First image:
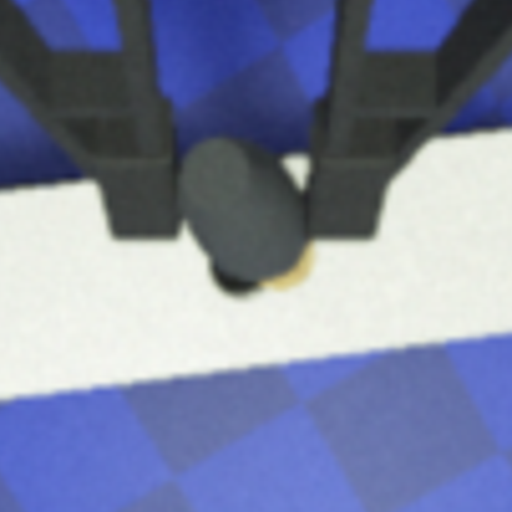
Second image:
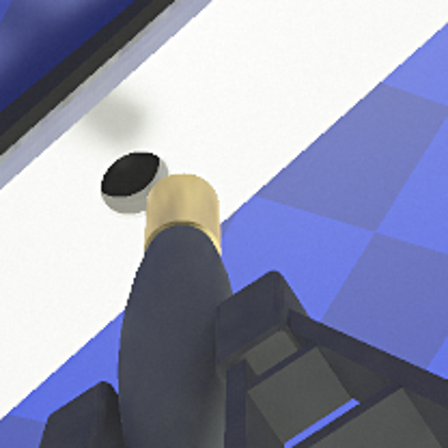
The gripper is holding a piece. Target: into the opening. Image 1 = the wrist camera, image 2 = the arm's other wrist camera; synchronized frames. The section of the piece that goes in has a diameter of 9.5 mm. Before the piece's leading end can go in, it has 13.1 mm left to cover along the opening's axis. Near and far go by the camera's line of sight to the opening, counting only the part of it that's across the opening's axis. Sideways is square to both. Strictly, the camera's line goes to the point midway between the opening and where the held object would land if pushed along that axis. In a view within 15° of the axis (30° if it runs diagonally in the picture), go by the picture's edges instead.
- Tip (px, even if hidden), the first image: [282, 256]
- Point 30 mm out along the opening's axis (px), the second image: [209, 316]
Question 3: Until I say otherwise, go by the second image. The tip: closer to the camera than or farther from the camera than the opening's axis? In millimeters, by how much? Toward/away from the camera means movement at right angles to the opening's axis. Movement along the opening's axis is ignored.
Closer, 3 mm
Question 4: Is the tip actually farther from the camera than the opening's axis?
No
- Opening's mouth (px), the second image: [136, 184]
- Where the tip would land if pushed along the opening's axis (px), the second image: [152, 152]
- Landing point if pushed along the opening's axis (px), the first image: [272, 246]
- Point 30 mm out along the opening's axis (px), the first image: [263, 295]
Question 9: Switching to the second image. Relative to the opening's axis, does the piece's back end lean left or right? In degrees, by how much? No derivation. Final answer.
Left, 15.0°
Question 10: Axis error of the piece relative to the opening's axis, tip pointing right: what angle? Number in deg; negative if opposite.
+15.0
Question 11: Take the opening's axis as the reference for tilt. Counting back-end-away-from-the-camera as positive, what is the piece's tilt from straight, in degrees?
-13.1 degrees
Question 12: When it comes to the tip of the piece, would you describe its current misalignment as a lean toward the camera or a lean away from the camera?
Away
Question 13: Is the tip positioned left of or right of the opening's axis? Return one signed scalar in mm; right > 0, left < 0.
+4
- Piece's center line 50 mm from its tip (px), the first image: [225, 187]
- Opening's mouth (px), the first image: [241, 265]
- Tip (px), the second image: [183, 204]
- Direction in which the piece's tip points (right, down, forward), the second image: [0.01, -0.30, 0.95]
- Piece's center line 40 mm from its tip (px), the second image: [179, 391]
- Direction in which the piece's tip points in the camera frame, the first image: [0.14, -0.07, 0.99]
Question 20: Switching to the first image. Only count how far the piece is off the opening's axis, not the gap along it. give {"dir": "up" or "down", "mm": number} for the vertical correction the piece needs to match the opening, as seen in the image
{"dir": "down", "mm": 3}
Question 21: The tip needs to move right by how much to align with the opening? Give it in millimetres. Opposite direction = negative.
-4
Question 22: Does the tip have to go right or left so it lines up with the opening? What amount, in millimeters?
Left, 4 mm
